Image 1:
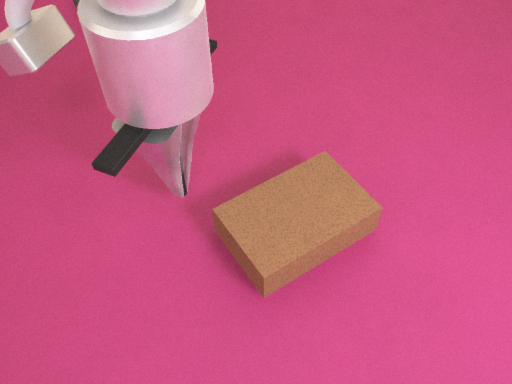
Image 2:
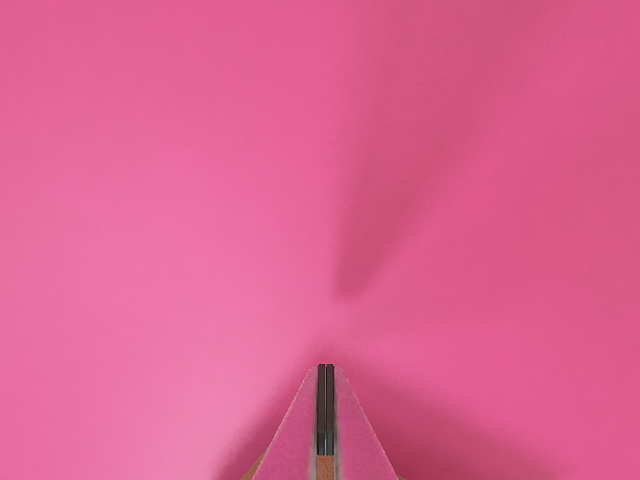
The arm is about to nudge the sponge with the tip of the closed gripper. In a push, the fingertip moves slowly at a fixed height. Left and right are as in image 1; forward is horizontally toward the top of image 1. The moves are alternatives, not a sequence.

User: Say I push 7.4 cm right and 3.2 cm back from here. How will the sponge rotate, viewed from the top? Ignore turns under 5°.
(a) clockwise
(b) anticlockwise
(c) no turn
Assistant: b

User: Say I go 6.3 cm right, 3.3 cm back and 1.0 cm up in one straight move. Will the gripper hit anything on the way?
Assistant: Yes

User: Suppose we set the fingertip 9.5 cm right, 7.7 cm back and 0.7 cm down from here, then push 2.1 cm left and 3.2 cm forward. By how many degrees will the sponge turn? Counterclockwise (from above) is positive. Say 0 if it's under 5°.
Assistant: -18
